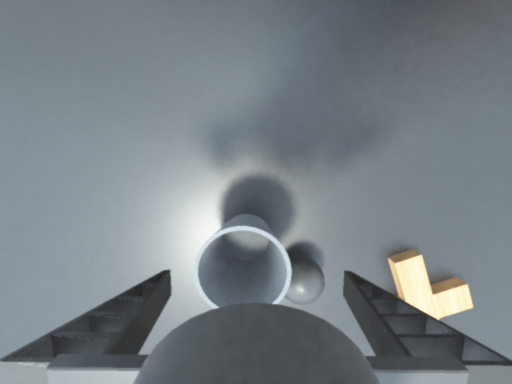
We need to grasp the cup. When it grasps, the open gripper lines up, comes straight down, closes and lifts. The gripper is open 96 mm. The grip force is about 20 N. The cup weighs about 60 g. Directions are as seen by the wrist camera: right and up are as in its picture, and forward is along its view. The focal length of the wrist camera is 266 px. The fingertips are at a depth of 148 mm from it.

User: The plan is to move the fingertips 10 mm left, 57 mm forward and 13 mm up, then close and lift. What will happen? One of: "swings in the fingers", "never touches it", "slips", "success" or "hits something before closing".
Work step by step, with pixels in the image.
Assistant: Open fingertips: (182, 239) and (306, 240)
Their height above the table: 85 mm
Way in: clear.
Between the pads: nothing. They close 2 mm short of it.
Answer: never touches it
